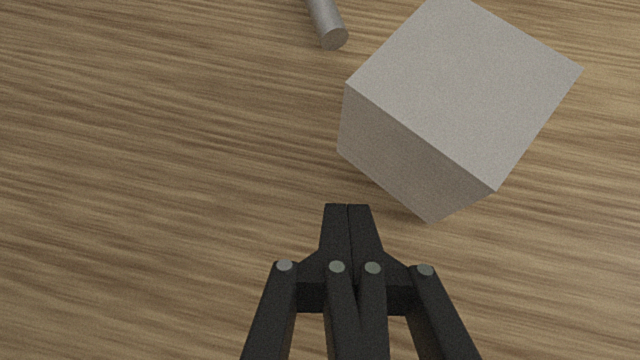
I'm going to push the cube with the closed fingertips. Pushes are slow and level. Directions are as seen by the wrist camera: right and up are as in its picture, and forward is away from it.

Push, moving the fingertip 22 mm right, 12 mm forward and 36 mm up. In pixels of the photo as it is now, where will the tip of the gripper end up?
(392, 133)

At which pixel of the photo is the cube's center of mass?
(435, 118)

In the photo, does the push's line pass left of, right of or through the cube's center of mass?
Left of it

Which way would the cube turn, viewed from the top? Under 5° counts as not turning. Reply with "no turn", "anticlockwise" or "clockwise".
clockwise
